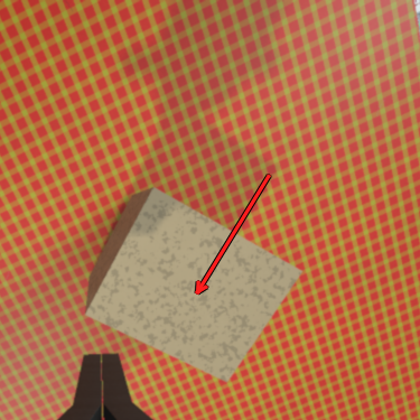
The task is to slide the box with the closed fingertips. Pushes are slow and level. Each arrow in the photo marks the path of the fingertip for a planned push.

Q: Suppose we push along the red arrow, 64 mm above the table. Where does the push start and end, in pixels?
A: From [268, 176] to [197, 292]

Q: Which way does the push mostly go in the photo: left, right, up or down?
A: down

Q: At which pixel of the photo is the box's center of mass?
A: [172, 274]

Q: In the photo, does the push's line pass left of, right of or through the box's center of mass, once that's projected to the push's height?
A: Right of it

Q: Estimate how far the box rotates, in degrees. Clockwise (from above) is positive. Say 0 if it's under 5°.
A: 20
